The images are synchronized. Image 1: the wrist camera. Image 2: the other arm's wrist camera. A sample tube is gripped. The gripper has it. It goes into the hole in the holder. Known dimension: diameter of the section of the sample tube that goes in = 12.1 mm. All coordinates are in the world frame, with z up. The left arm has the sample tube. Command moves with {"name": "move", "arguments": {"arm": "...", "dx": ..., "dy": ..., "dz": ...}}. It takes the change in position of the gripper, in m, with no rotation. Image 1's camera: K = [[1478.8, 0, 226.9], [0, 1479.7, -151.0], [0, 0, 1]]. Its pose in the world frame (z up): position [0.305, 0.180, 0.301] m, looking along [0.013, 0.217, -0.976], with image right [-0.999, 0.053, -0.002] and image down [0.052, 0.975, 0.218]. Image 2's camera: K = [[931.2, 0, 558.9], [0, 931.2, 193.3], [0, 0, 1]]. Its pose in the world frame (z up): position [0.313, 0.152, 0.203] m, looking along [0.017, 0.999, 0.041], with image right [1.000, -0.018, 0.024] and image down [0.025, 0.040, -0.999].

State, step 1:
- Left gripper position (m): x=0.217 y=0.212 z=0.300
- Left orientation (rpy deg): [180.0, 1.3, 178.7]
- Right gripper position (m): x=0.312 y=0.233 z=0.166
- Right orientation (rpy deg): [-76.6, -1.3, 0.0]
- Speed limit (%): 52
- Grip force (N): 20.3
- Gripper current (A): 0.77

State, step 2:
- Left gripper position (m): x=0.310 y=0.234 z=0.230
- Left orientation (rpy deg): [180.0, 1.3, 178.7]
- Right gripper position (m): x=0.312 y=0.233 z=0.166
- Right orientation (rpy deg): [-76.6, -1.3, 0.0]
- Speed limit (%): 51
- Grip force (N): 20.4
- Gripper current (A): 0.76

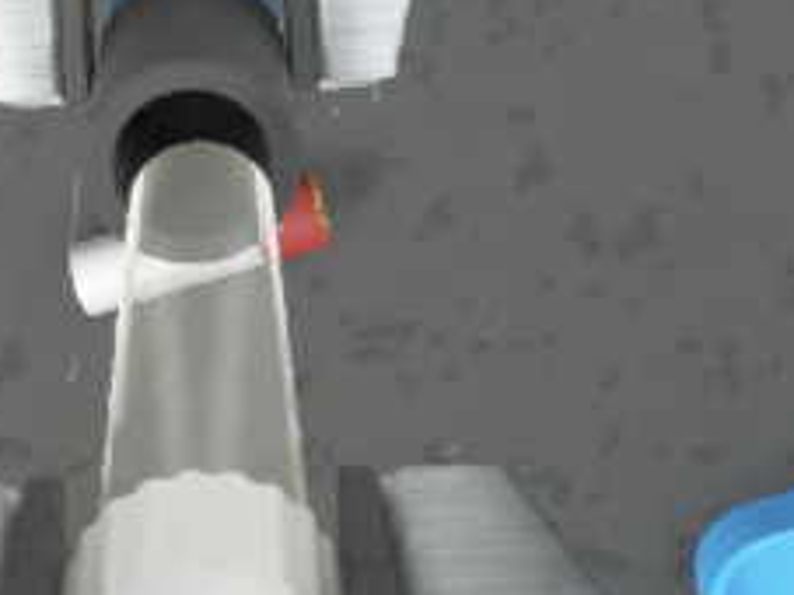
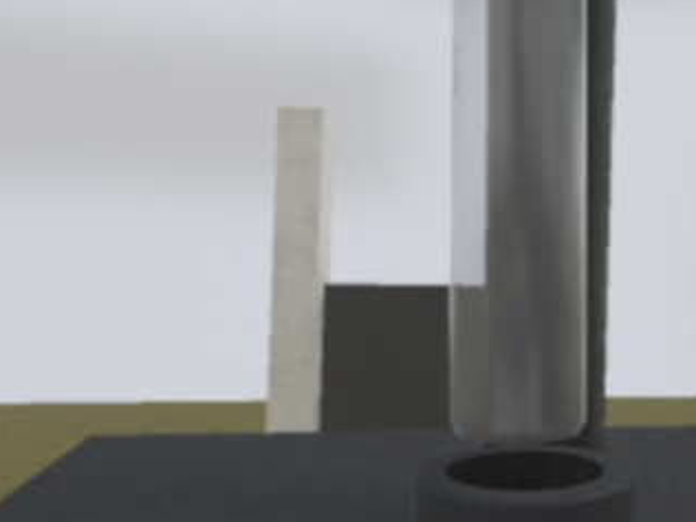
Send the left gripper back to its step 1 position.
{"name": "move", "arguments": {"arm": "left", "dx": -0.093, "dy": -0.022, "dz": 0.070}}

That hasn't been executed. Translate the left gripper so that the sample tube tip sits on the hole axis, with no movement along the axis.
{"name": "move", "arguments": {"arm": "left", "dx": 0.001, "dy": -0.002, "dz": 0.000}}

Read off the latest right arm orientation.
[-76.6, -1.3, 0.0]
